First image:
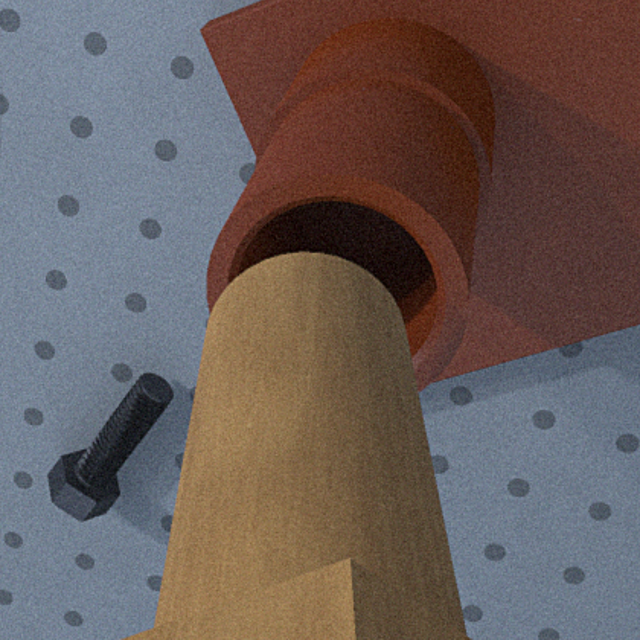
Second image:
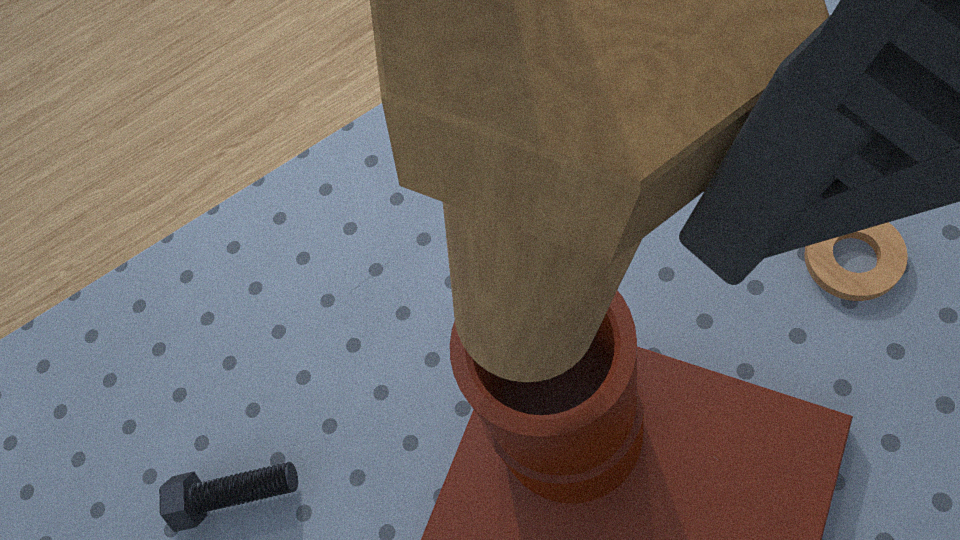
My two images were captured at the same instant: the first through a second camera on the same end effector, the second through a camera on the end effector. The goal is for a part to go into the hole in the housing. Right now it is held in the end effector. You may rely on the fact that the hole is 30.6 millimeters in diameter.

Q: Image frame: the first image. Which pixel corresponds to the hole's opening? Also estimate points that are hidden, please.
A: [335, 298]

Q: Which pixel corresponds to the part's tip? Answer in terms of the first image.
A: [305, 347]

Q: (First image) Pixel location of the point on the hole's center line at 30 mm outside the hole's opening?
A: [303, 400]

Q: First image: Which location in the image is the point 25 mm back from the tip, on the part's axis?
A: [306, 432]

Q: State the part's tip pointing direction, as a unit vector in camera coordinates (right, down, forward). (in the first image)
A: [0.01, -0.32, 0.95]

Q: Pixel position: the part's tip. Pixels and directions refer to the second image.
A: [526, 311]

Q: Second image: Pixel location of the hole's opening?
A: [541, 342]

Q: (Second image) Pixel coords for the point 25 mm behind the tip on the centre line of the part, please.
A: [533, 267]

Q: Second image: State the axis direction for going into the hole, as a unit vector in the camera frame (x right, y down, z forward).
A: [0.17, 0.39, 0.91]

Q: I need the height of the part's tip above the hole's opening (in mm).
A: 15.9 mm

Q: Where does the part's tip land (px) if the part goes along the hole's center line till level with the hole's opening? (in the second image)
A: [534, 336]

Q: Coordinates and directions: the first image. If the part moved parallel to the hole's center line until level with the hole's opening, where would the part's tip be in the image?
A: [322, 297]

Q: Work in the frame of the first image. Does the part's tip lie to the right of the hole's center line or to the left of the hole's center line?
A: left

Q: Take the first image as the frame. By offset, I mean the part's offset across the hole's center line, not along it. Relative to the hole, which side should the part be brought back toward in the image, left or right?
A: Right

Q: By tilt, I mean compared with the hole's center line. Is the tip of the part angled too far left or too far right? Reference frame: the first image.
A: Too far left

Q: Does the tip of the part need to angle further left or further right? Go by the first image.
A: Further right

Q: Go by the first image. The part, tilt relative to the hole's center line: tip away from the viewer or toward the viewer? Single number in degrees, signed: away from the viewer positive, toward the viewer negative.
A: 7

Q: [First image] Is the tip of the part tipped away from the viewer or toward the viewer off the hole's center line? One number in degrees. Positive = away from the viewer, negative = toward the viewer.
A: 7
